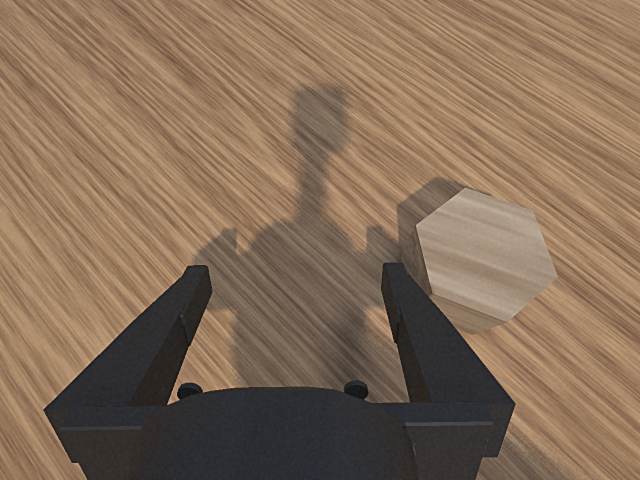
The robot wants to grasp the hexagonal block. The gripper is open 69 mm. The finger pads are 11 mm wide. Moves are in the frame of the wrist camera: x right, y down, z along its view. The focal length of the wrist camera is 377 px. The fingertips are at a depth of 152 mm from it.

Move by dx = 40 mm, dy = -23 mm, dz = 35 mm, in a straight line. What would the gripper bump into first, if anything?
The hexagonal block

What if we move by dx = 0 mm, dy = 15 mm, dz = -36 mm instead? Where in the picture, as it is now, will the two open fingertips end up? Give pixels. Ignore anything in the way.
(177, 339) and (400, 336)

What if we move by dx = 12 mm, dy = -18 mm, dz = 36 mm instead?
(256, 235) and (394, 233)

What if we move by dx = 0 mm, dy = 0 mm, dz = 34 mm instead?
(230, 272) and (370, 270)

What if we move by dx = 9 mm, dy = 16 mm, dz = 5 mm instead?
(236, 315) and (401, 313)

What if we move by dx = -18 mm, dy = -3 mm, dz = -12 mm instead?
(154, 273) and (339, 270)

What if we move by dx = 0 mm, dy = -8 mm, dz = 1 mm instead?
(211, 258) and (381, 256)

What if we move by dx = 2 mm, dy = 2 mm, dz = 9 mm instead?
(221, 282) and (382, 280)
